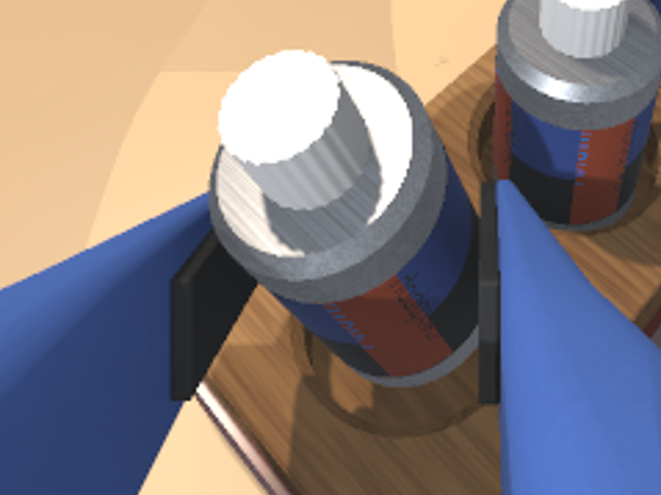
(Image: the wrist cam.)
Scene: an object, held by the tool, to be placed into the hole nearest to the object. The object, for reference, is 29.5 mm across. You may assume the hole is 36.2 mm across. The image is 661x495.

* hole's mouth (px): [408, 304]
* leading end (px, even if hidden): [413, 290]
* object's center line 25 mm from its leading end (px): [368, 228]
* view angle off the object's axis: 25°
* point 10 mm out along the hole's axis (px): [405, 277]
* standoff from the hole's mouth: 7.3 mm
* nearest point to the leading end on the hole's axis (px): [406, 285]
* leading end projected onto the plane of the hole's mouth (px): [415, 310]

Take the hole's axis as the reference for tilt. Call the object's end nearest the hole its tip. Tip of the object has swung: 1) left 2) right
2

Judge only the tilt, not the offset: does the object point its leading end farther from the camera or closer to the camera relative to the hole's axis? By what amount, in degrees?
3° farther

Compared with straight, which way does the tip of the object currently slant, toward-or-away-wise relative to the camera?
Away from the camera

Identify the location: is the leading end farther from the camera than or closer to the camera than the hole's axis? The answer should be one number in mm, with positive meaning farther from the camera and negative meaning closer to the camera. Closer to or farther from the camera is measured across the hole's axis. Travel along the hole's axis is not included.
-1.1

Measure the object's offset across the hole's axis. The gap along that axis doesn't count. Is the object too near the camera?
Yes
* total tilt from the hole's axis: 13°
